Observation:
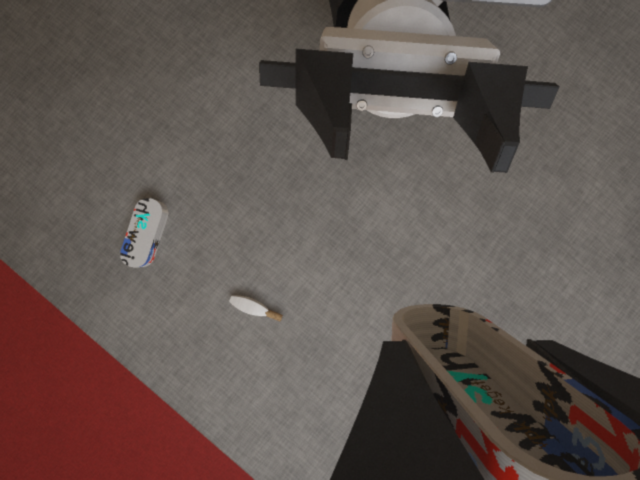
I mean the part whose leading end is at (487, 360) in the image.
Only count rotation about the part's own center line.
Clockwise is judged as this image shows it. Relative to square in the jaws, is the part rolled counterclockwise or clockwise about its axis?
counterclockwise
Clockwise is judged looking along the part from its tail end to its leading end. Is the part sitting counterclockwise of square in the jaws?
no
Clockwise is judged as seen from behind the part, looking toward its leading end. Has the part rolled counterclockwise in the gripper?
no
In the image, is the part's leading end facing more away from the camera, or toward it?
toward
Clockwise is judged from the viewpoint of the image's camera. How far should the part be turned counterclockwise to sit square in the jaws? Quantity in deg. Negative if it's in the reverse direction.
-9
